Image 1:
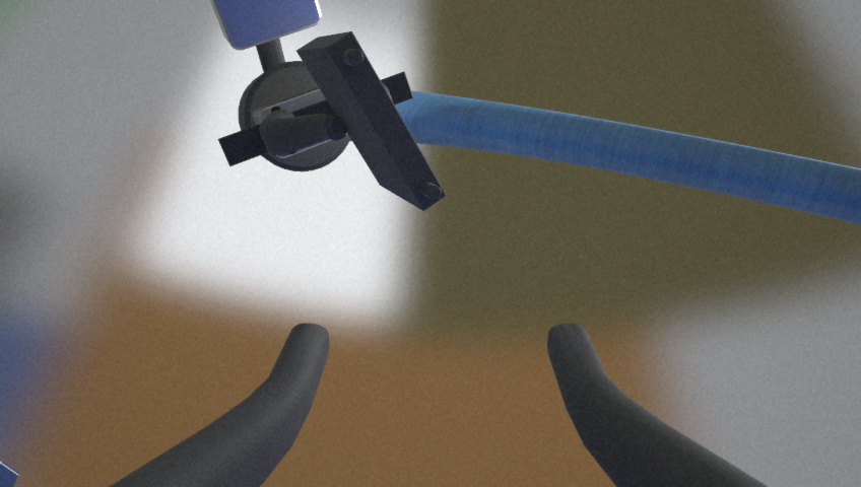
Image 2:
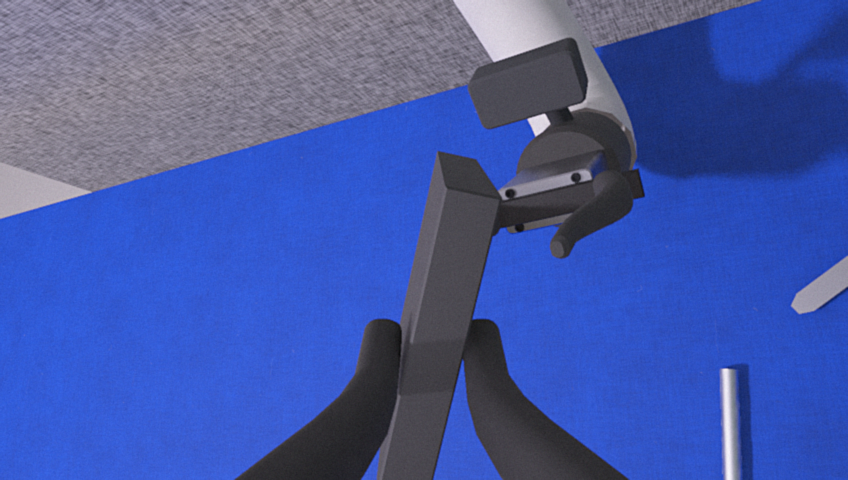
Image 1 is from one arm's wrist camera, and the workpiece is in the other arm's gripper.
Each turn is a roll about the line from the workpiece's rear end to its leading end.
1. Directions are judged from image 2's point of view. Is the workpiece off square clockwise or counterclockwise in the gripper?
Clockwise
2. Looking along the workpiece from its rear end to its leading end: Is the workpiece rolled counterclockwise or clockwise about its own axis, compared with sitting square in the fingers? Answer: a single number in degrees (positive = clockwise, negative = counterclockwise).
12
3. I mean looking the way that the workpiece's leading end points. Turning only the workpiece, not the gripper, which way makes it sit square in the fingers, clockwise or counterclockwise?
Counterclockwise
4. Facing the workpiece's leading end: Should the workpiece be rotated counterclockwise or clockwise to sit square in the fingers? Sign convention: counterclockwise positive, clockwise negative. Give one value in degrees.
-12
